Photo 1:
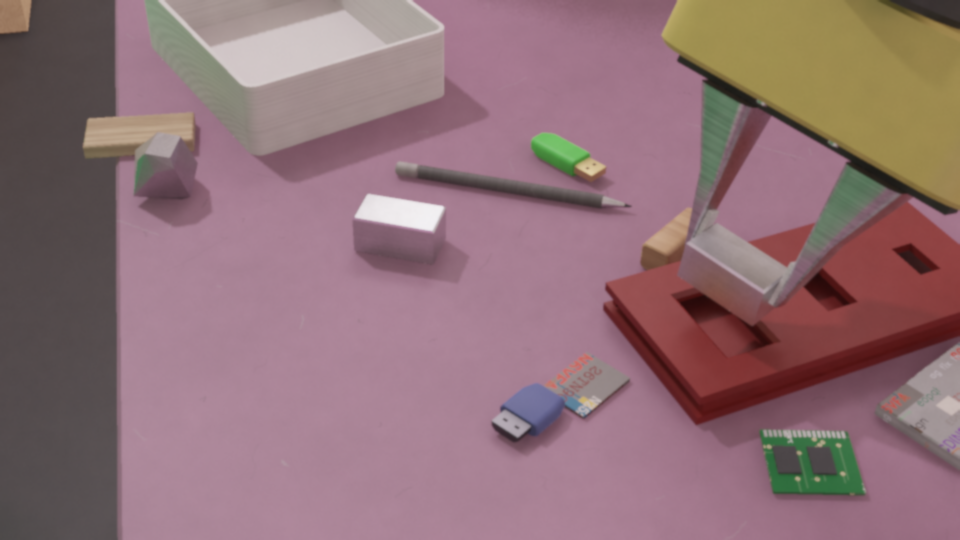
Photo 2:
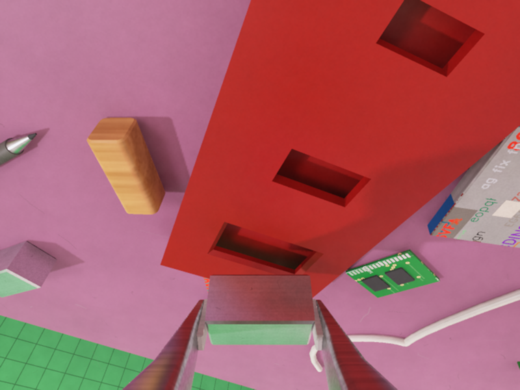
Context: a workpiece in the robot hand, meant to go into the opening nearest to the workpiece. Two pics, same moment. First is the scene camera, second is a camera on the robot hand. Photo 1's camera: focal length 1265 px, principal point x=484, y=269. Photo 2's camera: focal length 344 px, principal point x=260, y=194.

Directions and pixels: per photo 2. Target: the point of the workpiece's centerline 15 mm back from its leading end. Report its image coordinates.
x=260, y=321
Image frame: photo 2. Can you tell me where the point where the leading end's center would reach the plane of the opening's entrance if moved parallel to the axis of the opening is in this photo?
x=263, y=255
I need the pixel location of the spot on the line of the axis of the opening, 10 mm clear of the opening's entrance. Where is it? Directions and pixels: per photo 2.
x=261, y=273
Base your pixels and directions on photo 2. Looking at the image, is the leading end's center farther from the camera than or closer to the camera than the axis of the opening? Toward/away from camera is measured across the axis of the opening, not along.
farther
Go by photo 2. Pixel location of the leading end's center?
x=260, y=286
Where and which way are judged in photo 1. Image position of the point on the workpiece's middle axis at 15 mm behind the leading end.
x=736, y=265
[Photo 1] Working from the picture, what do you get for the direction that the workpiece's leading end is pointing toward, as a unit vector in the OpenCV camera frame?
[-0.11, 0.73, 0.67]
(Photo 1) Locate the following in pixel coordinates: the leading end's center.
x=728, y=290
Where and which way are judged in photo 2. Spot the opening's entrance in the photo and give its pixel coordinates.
x=263, y=253
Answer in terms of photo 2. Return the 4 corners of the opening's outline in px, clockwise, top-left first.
x=227, y=225, x=317, y=254, x=294, y=277, x=212, y=253
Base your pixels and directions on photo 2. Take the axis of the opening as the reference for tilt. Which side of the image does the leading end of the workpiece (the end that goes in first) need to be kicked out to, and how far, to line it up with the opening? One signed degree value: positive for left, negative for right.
-6.0°
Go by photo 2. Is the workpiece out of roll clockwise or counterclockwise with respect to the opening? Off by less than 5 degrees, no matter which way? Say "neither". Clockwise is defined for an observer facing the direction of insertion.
counterclockwise
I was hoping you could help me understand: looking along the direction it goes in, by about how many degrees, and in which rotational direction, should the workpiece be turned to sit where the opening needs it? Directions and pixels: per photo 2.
21.5° clockwise
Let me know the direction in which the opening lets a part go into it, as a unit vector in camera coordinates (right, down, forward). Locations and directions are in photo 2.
[0.11, -0.73, 0.68]
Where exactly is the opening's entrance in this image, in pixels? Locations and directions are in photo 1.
x=724, y=317
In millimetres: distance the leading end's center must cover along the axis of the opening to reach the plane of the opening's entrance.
15.8 mm
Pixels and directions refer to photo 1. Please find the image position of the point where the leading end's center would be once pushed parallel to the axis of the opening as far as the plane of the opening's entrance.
x=723, y=318
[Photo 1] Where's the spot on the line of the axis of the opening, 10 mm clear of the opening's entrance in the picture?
x=727, y=300
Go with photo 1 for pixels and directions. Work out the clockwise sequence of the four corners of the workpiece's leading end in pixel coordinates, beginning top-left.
x=679, y=277, x=706, y=258, x=777, y=304, x=751, y=325
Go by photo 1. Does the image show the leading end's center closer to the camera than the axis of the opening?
yes
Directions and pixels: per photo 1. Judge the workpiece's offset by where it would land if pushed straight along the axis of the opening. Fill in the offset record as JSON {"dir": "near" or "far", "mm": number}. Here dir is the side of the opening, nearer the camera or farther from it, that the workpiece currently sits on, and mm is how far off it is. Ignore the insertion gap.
{"dir": "near", "mm": 1.0}
